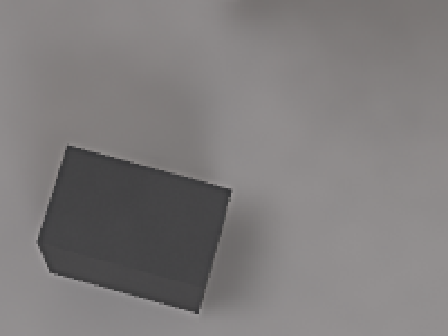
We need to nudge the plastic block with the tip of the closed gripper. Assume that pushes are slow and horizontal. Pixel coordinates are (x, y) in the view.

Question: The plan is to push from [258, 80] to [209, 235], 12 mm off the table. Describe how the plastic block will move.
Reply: It slides, and turns clockwise by about 40° (seen from above).
